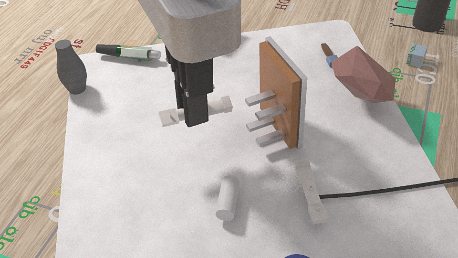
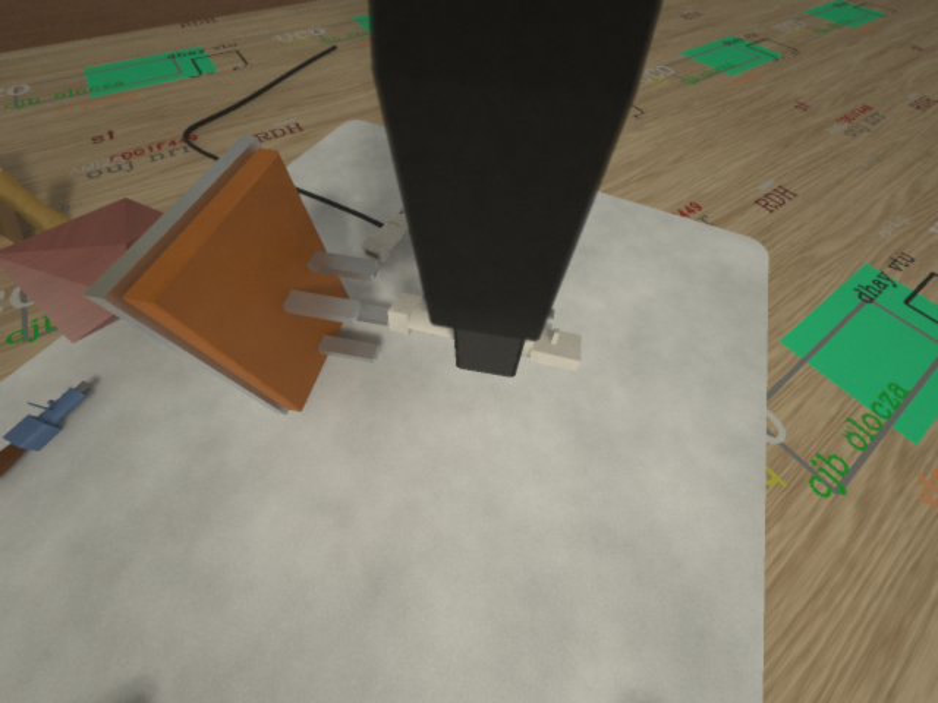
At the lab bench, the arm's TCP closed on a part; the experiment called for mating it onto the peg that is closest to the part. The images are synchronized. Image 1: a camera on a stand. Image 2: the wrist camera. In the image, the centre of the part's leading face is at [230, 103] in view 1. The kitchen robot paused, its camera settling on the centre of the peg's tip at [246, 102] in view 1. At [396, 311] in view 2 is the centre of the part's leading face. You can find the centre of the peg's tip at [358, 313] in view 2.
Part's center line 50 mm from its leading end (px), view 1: [184, 114]
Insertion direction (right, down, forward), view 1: [0.91, -0.32, 0.26]
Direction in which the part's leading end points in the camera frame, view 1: [0.95, -0.23, 0.23]
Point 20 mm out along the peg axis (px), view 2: [402, 320]
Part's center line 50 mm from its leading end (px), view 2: [514, 338]
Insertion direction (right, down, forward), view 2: [-0.98, -0.18, 0.07]
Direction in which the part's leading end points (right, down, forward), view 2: [-0.96, -0.23, 0.15]
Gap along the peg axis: 18.3 mm
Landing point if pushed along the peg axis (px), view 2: [353, 303]
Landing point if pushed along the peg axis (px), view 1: [246, 98]
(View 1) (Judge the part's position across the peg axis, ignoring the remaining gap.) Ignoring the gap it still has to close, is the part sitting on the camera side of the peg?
Yes
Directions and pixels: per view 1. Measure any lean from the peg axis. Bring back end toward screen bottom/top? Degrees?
Toward screen bottom, 6°
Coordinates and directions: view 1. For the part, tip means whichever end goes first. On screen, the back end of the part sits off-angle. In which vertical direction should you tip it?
Down
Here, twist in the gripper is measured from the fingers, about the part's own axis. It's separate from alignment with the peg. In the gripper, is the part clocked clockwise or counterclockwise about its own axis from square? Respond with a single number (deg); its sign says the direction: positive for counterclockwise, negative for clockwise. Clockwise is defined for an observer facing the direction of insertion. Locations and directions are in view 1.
-18
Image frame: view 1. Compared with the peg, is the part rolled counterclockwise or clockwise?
Clockwise
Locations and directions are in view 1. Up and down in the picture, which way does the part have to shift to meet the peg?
Down
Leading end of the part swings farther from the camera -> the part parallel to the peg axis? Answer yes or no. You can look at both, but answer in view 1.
Yes
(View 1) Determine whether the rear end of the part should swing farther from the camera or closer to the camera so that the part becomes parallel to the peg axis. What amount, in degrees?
Closer, 2 deg
